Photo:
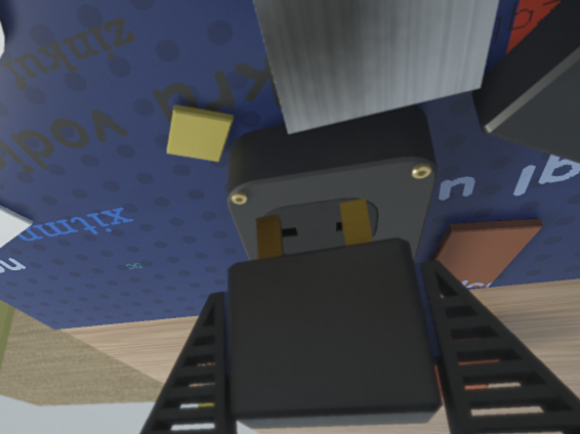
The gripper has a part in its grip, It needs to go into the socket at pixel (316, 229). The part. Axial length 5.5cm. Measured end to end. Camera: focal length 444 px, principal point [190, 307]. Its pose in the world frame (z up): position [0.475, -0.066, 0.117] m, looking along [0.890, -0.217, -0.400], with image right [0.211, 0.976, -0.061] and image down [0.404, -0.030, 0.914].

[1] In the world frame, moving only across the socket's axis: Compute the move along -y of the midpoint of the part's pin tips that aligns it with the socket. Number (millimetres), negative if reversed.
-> -4.8

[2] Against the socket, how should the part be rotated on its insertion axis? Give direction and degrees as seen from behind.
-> Clockwise 2°

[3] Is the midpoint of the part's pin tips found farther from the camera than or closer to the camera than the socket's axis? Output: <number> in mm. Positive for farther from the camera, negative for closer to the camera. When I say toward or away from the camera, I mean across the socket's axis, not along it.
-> -41.9
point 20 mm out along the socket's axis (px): [319, 277]
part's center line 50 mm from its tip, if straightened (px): [319, 395]
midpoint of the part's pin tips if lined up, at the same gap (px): [320, 281]

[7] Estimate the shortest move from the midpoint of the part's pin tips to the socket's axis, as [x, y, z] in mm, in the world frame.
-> [41.7, 4.8, 0.0]

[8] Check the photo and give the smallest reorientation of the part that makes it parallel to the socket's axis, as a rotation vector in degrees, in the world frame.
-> [3, -2, 0]

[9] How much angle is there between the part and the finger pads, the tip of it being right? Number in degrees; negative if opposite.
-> 1
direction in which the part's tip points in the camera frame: [0.01, -0.92, 0.38]

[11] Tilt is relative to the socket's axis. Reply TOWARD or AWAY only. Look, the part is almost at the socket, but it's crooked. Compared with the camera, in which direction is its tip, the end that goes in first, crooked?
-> TOWARD

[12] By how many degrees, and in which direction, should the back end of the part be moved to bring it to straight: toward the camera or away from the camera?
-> 2°, toward the camera
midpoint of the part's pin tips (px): [309, 211]
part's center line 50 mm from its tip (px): [329, 397]
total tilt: 3°
